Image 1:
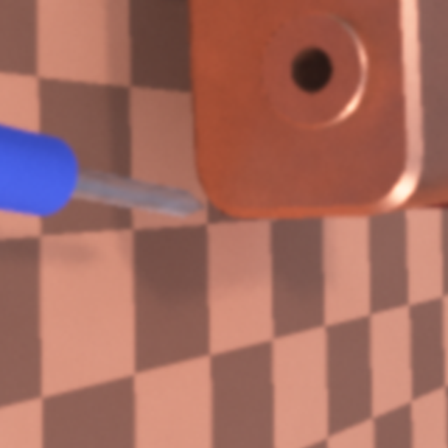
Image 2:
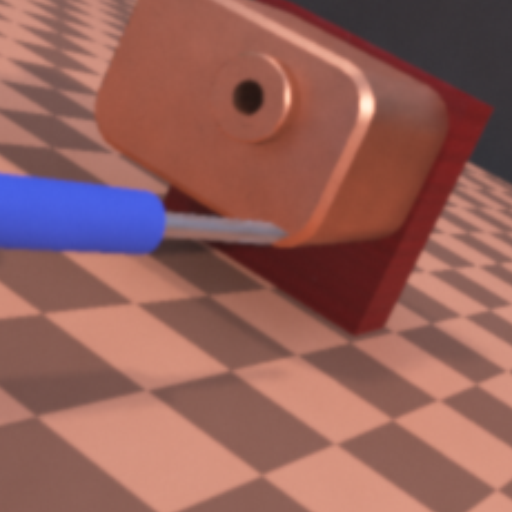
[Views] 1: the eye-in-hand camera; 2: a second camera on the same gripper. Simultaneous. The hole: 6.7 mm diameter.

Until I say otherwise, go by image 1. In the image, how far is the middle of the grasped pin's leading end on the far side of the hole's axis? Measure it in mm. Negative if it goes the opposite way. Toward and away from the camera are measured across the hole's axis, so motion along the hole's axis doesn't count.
18.1

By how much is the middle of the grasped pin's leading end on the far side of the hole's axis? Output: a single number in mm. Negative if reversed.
18.1

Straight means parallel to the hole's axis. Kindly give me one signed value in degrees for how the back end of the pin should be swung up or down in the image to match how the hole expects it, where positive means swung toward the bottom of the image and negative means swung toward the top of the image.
+9.7°

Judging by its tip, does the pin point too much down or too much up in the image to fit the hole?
down

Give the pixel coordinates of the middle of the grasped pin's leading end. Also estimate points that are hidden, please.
[204, 207]

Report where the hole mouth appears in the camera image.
[311, 69]

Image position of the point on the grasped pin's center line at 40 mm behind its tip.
[26, 172]

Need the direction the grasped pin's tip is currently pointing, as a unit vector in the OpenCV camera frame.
[0.35, 0.17, 0.92]

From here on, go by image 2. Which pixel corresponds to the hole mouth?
[248, 97]

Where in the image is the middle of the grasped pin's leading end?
[287, 235]

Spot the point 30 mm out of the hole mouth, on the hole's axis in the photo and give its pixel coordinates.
[150, 78]

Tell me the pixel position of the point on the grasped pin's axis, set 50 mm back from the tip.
[72, 216]

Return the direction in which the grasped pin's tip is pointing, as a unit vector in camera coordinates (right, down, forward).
[0.48, 0.08, 0.87]

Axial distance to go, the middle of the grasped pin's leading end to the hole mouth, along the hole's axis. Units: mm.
0.2 mm

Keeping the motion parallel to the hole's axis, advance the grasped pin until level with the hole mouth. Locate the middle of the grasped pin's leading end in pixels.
[288, 234]

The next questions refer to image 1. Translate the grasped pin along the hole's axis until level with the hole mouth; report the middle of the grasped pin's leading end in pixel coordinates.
[204, 207]

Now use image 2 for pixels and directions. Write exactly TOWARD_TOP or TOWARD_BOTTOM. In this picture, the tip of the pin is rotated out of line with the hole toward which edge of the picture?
TOWARD_BOTTOM

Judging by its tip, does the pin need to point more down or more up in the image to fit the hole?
up
